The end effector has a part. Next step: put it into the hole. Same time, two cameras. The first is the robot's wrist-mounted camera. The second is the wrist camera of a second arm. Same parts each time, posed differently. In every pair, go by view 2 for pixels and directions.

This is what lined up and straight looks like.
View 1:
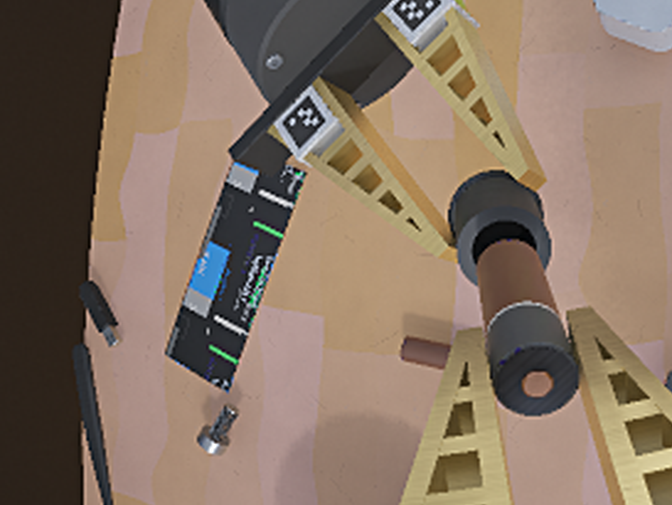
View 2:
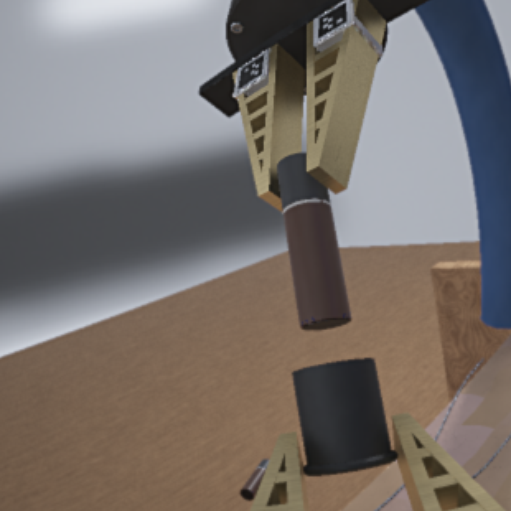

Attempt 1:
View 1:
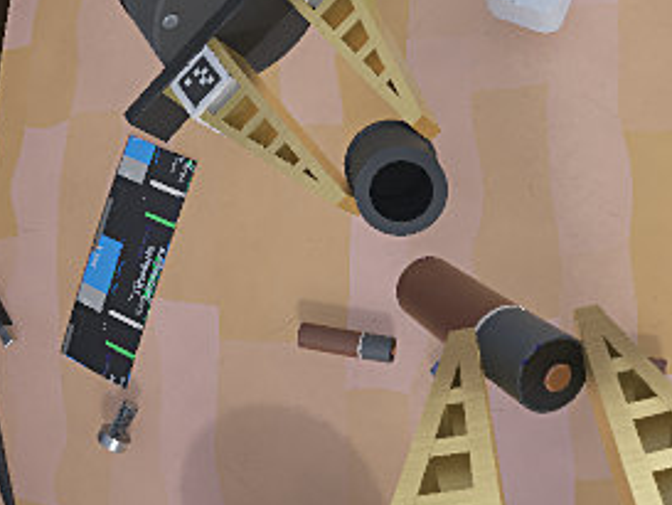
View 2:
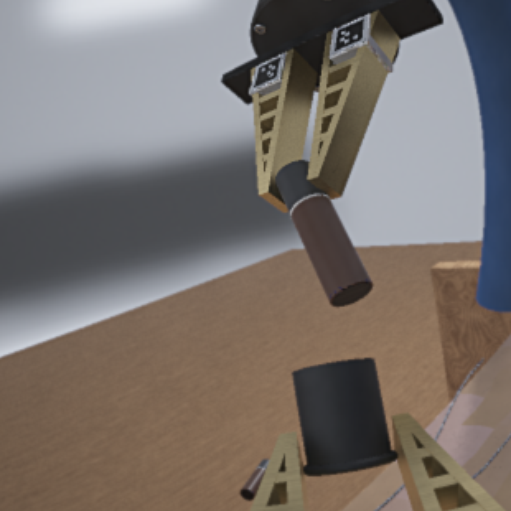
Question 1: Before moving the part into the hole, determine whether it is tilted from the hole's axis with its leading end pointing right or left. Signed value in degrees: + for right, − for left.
14
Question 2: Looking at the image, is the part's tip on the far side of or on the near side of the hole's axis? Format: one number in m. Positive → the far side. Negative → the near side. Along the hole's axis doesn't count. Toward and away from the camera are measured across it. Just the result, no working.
0.0135
